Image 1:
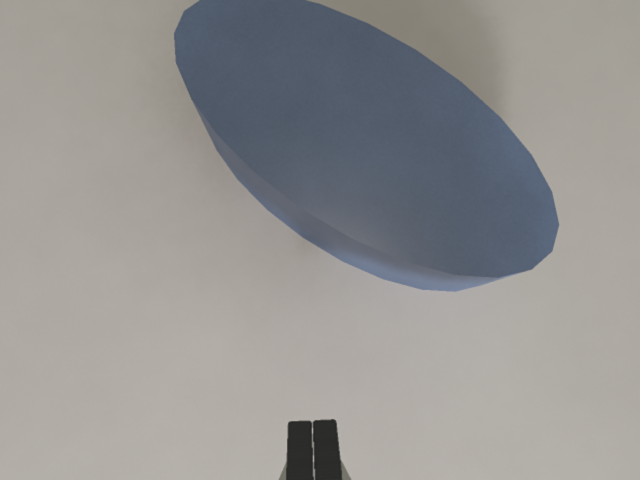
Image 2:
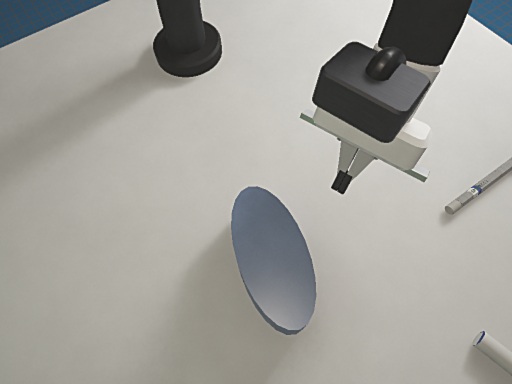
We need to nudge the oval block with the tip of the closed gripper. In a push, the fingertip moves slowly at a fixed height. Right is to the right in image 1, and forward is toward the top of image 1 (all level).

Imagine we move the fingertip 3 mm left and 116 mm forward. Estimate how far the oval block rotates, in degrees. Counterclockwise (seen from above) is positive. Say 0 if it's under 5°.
-32
